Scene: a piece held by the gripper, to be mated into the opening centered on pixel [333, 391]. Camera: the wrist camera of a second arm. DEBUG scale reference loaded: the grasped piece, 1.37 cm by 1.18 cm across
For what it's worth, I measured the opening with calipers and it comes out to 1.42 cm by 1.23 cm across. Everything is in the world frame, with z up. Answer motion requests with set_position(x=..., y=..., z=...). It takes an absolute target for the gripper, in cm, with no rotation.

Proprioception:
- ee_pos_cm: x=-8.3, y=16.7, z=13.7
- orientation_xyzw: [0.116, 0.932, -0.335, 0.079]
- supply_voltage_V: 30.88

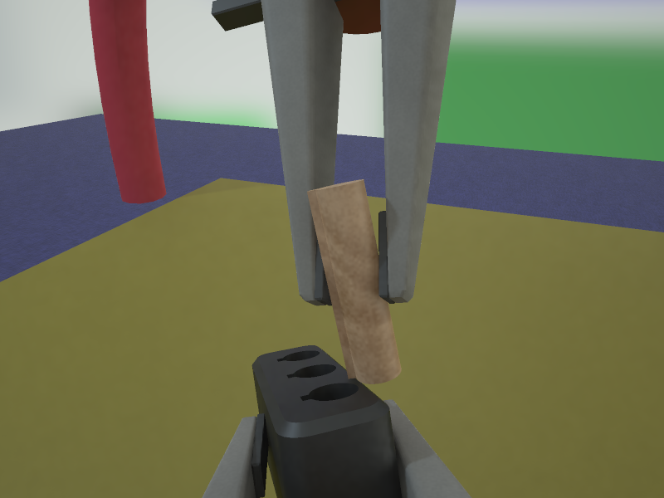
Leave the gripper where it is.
set_position(x=-8.3, y=16.7, z=13.7)
